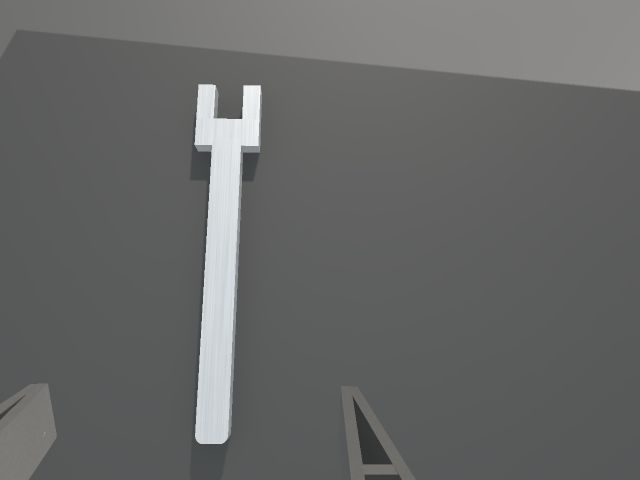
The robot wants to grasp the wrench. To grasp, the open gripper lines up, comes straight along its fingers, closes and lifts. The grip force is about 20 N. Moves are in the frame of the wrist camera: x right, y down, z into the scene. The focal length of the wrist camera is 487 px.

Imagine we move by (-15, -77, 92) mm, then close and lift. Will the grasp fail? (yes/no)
yes

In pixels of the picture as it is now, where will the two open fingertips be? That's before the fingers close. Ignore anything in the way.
(133, 162) and (297, 165)

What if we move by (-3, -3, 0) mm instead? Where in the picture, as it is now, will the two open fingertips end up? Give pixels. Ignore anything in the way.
(42, 398) and (329, 400)
